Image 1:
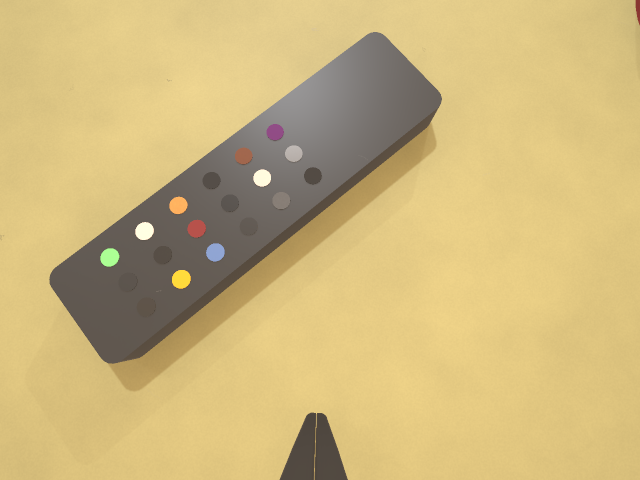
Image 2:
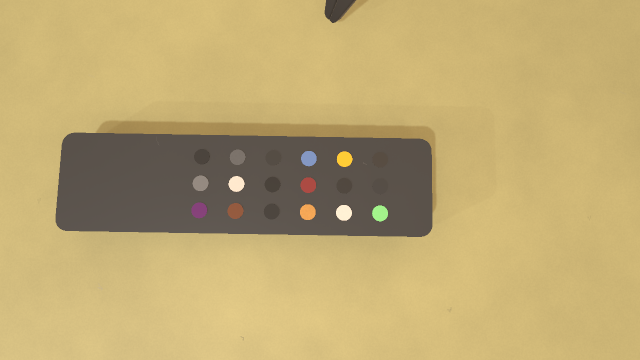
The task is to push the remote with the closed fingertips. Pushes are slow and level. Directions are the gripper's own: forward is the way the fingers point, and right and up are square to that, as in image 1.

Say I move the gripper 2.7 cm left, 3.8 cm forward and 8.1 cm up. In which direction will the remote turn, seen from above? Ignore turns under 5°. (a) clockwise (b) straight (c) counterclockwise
b

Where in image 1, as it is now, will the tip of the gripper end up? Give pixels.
(260, 186)

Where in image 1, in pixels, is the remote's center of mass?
(257, 191)

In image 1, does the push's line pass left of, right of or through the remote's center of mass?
Through it
